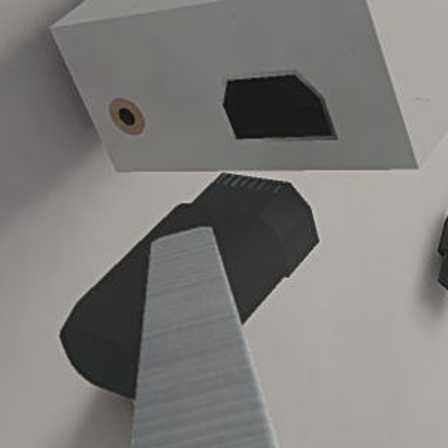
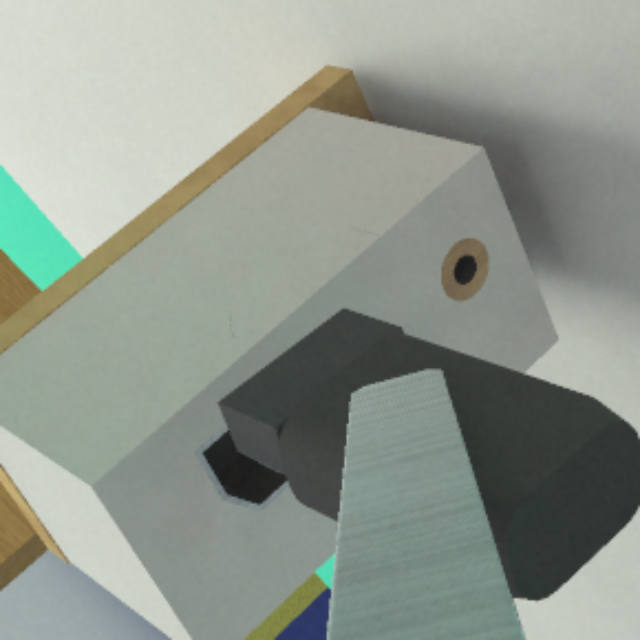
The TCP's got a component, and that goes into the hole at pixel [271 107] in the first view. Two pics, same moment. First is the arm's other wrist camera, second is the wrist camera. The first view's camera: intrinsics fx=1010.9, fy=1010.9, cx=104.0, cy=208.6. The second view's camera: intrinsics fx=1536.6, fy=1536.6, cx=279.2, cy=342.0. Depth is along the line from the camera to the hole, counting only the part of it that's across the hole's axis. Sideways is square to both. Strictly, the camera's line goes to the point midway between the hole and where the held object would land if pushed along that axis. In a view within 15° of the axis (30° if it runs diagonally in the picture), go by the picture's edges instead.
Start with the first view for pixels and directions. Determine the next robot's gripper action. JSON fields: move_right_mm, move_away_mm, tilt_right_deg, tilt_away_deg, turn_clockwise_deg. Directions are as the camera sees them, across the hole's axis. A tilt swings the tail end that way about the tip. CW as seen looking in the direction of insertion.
{"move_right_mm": -11.6, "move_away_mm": -7.8, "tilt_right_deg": 2, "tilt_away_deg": -2, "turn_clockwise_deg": -7}
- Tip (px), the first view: (263, 204)
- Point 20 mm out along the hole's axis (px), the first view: (219, 162)
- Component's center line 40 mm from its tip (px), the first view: (141, 333)
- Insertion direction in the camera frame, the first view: [0.58, -0.57, 0.58]
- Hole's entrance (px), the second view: (281, 435)
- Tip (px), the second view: (296, 394)
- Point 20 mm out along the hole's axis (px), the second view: (368, 480)
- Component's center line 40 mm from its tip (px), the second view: (518, 485)
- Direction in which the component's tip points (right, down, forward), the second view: [-0.62, -0.23, 0.75]
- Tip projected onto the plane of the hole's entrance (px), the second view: (238, 366)
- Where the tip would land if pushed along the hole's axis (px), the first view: (296, 166)
